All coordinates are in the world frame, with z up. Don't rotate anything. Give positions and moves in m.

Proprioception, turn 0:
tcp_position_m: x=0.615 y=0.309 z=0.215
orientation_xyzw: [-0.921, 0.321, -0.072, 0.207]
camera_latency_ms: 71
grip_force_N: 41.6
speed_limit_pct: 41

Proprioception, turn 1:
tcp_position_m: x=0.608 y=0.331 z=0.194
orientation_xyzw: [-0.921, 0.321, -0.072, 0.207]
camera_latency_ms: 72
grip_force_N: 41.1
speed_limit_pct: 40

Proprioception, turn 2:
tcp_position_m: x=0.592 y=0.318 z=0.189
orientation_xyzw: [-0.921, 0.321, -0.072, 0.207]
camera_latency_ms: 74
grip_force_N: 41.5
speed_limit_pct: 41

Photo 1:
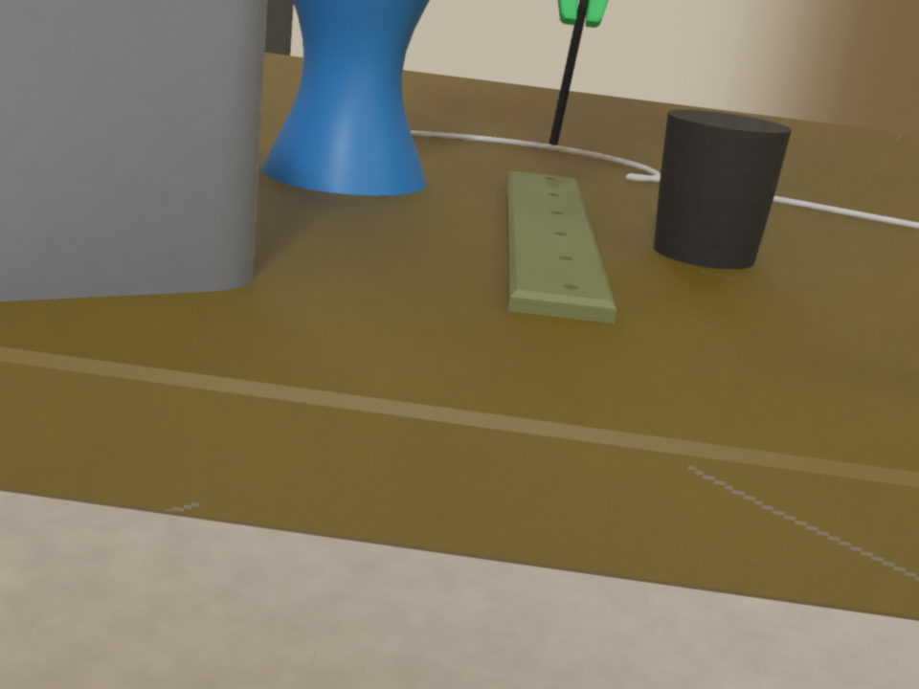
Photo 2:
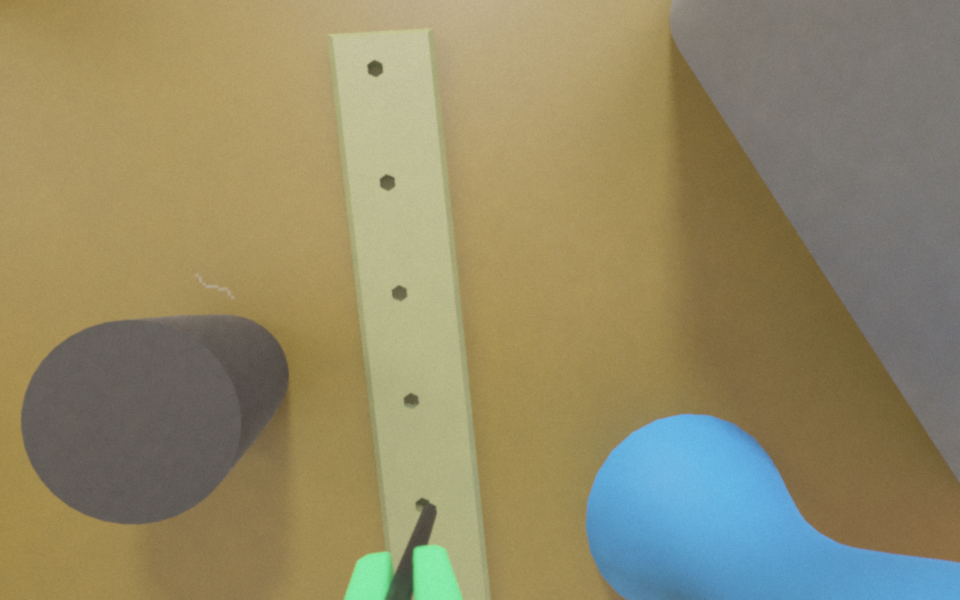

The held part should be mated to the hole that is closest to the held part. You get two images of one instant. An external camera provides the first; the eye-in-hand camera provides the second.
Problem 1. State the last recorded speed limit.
41%

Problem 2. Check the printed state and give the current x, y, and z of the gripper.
x=0.592 y=0.318 z=0.189

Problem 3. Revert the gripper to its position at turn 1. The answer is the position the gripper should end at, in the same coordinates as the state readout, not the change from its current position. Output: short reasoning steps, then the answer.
Now at x=0.592 y=0.318 z=0.189
Move by x=0.016 y=0.013 z=0.005
x: 0.592 + 0.016 = 0.608
y: 0.318 + 0.013 = 0.331
z: 0.189 + 0.005 = 0.194
Final answer: x=0.608 y=0.331 z=0.194
